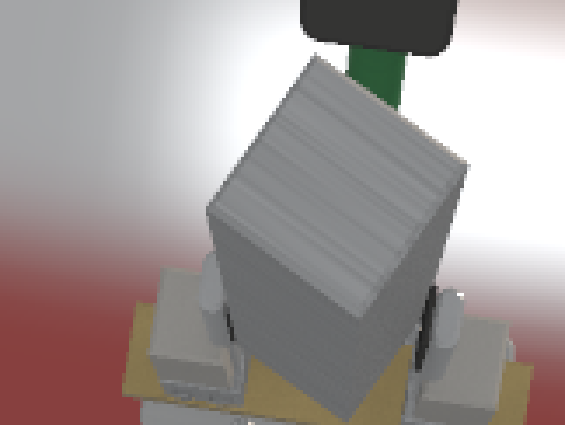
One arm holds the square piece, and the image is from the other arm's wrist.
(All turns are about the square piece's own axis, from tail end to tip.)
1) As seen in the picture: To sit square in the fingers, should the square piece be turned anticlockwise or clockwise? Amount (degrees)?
Anticlockwise, 26°
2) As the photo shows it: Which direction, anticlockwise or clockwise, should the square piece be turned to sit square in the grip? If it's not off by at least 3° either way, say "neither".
Anticlockwise
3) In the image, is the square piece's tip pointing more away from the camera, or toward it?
Toward
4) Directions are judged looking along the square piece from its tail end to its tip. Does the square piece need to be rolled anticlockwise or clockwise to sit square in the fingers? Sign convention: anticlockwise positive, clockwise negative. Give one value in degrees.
-26
